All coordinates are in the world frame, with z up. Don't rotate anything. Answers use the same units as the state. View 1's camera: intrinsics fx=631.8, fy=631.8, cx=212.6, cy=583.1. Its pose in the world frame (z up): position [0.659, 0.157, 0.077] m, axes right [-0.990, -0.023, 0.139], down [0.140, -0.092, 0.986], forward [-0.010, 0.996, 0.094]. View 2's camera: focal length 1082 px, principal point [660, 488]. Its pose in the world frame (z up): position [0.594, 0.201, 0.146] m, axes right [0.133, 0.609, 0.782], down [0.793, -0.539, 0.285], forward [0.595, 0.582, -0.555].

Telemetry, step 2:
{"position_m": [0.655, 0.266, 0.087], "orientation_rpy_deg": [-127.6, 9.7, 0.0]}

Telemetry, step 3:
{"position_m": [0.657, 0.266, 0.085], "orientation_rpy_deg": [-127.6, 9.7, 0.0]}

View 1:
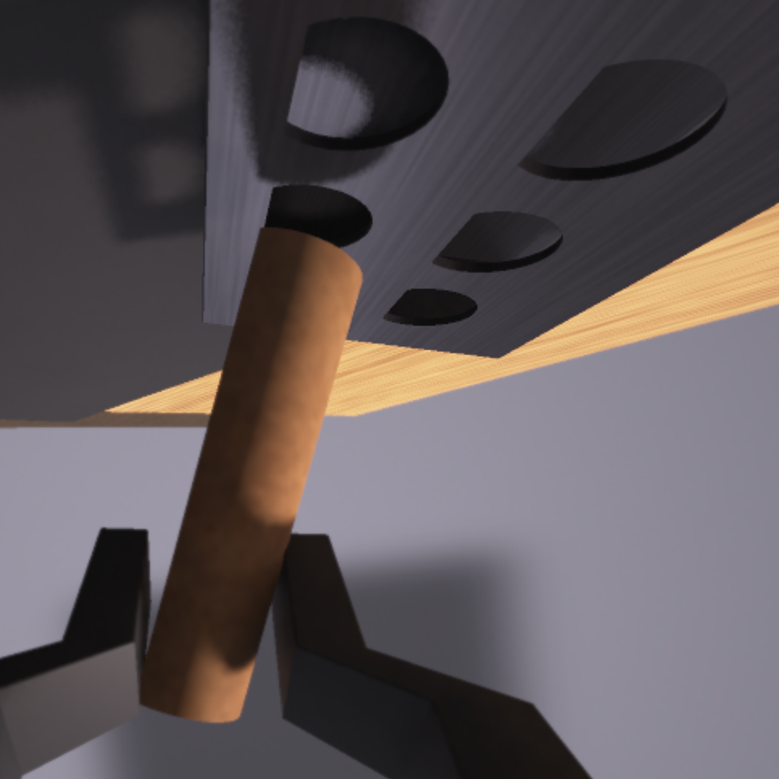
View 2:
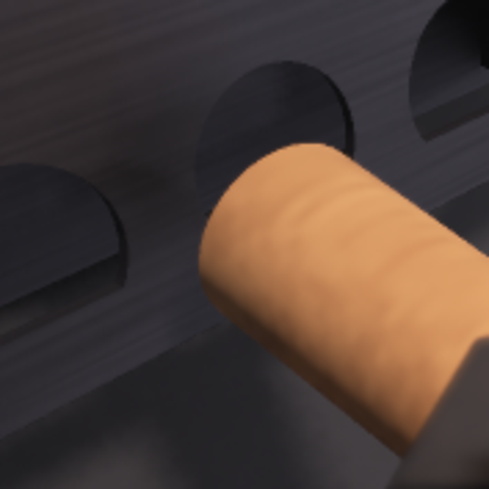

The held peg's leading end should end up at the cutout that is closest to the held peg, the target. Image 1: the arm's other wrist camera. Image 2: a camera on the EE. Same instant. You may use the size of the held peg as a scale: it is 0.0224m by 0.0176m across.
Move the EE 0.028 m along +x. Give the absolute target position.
[0.685, 0.266, 0.085]

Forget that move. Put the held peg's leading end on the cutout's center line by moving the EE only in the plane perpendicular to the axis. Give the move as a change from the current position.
[-0.002, 0.008, 0.000]

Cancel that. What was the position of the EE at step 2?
[0.655, 0.266, 0.087]
